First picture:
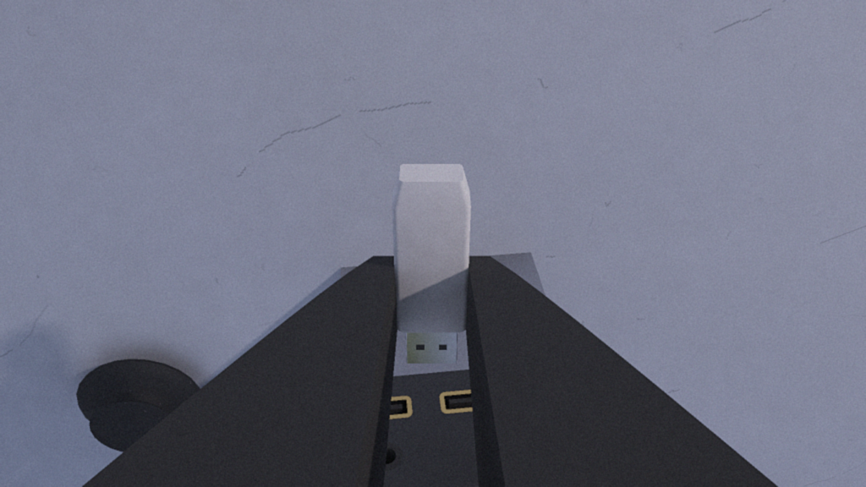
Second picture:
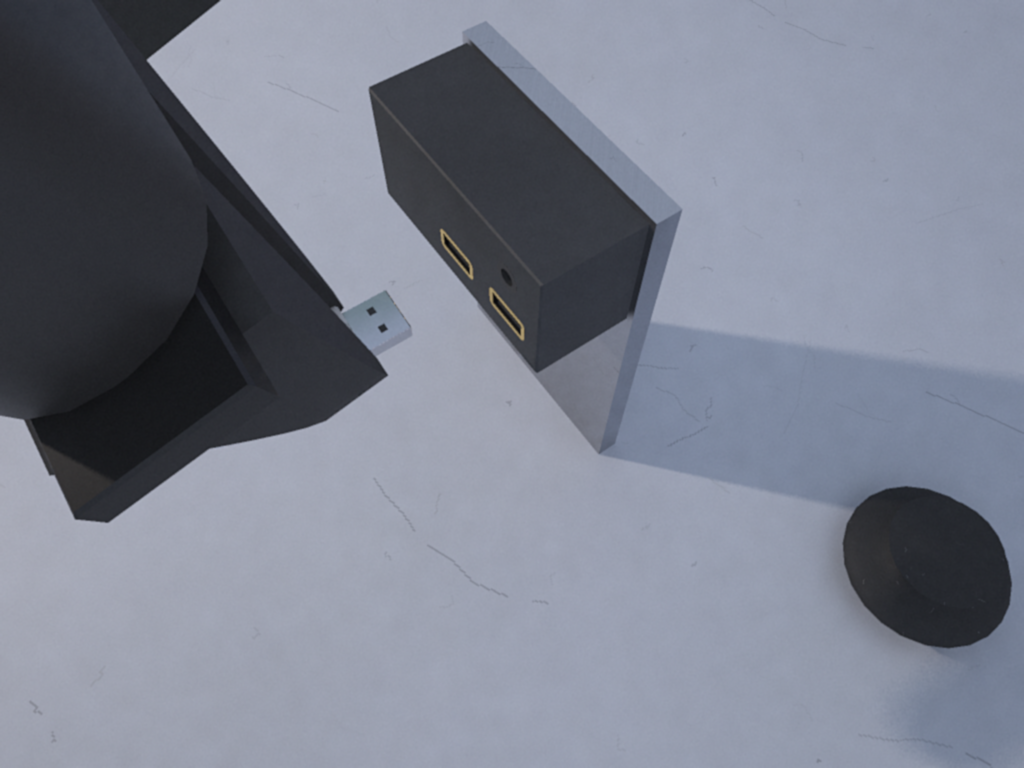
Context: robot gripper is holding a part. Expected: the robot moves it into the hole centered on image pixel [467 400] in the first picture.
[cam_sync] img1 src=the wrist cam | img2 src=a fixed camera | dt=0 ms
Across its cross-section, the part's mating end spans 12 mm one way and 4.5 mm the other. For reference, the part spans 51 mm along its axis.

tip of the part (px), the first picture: (431, 357)
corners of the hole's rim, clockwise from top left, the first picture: (443, 395), (488, 391), (491, 405), (445, 410)
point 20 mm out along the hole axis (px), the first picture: (468, 348)
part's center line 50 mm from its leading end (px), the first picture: (431, 177)
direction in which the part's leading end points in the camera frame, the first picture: [0.00, 0.81, 0.59]
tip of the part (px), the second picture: (399, 312)
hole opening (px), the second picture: (456, 254)
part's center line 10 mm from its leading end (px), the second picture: (362, 333)
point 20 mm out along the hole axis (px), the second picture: (388, 290)
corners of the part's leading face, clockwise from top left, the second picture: (385, 289), (411, 327), (413, 335), (387, 298)
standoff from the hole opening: 22.1 mm
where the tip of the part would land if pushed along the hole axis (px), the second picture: (477, 269)
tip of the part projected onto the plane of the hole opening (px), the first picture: (433, 415)
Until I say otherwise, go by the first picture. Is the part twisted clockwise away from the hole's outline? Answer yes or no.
Yes
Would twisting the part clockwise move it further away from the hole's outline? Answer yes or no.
Yes
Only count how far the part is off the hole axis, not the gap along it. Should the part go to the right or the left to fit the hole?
It should go to the right.
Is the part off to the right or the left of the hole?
It's off to the left.
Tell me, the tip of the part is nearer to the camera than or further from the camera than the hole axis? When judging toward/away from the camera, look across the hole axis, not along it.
nearer
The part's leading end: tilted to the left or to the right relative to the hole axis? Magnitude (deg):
left, 1.2 degrees
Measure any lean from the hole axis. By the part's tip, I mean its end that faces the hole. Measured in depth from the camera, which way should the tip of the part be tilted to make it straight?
Away from the camera
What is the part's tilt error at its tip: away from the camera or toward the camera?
The tip is off by 2.4° toward the camera.
